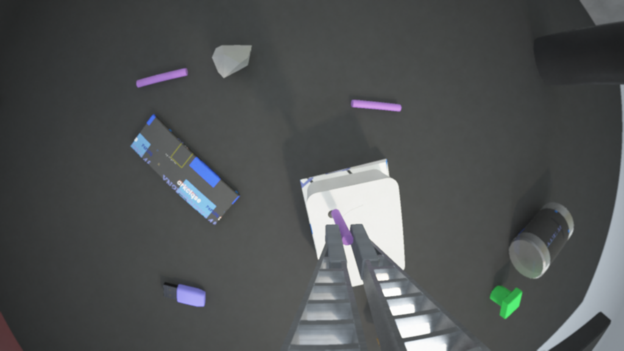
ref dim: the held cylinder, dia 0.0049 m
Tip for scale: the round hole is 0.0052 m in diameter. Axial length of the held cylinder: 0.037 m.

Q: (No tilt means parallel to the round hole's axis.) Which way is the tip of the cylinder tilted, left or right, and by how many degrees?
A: Left, 2.3 degrees
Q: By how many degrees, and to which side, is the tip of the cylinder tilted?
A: 2.3° to the left
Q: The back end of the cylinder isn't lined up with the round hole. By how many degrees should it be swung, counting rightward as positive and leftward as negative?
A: -2.3°
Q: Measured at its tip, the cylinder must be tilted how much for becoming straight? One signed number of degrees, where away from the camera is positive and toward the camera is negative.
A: -1.9°
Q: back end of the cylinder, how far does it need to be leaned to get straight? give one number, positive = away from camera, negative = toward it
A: +1.9°
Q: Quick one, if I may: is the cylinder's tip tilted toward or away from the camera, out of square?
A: Away
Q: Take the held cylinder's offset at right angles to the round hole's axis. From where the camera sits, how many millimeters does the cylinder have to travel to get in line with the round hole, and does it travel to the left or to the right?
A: 2.1 mm, to the left
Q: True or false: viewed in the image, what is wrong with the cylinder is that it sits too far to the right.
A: True
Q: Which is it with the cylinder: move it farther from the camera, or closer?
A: Move it farther from the camera, 1.2 mm.
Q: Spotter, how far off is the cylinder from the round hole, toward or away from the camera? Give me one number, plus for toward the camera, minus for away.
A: +1.2 mm
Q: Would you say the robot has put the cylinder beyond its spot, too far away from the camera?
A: No
